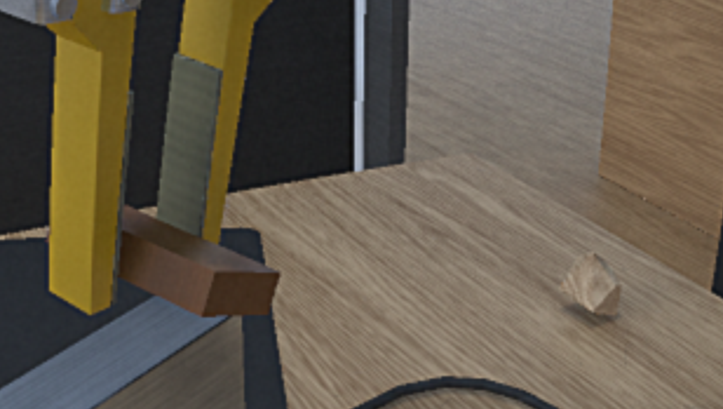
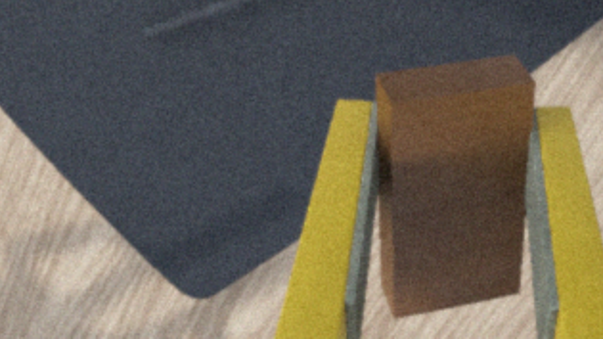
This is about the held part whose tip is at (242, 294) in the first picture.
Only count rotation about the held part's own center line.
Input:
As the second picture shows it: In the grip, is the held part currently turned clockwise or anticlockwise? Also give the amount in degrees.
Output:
anticlockwise, 18 degrees

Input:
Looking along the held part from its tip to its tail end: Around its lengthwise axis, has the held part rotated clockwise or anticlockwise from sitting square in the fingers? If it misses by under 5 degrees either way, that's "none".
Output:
clockwise

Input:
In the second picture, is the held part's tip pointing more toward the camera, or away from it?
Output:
away
